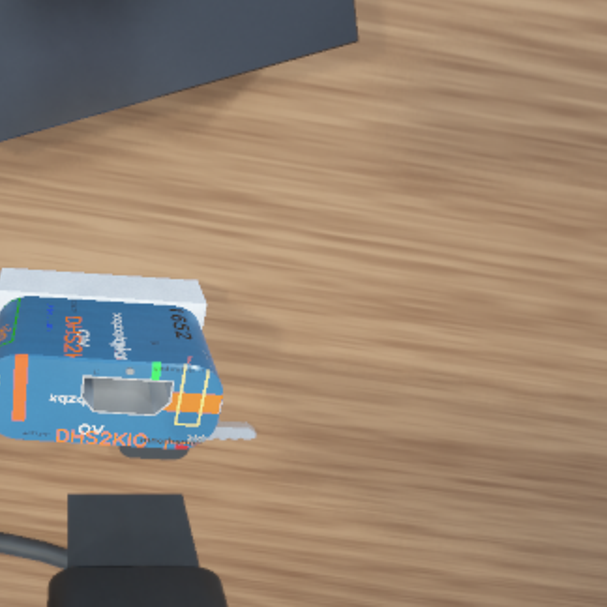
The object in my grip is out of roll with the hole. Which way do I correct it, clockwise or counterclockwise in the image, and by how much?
Clockwise, by 4°.
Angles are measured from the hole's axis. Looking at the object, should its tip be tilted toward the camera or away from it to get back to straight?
toward
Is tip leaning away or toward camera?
away
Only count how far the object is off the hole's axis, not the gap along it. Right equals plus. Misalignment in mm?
-3.3 mm
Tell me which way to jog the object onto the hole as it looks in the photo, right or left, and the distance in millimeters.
Right, 3.3 millimeters
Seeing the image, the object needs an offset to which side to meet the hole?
The right
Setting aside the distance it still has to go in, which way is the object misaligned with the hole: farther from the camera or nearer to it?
Nearer
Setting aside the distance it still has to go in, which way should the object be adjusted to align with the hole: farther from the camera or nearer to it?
Farther
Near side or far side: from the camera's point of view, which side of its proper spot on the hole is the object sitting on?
Near side
